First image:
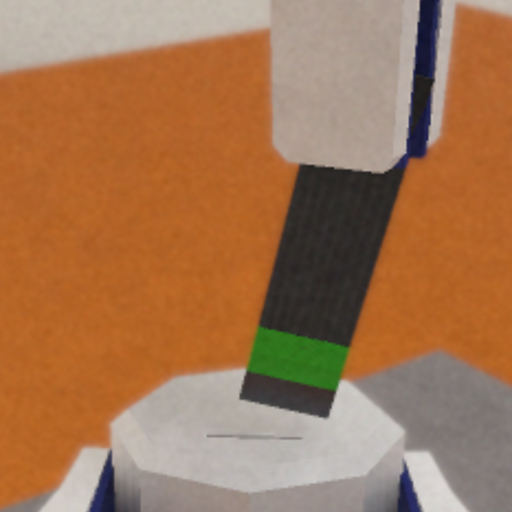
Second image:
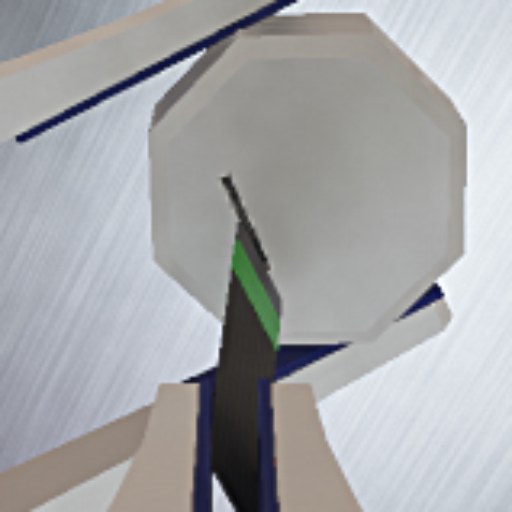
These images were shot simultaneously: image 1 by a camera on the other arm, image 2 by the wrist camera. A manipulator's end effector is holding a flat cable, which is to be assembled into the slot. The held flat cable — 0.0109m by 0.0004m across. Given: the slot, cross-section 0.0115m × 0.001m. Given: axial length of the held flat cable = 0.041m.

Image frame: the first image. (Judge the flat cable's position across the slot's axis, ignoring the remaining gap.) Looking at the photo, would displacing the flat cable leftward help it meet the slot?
Yes

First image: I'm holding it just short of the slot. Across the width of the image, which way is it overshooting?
To the right.

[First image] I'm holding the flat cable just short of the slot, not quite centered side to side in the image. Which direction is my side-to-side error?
Rightward.

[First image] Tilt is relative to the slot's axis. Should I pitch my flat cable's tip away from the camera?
No.

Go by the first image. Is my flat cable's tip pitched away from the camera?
Yes.

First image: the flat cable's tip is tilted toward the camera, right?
no

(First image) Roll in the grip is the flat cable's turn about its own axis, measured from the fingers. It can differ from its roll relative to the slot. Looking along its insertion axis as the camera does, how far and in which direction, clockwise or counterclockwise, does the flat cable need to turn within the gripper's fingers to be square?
It needs to turn 25° clockwise in the fingers.

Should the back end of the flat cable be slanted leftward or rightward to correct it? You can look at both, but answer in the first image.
It should be slanted leftward.
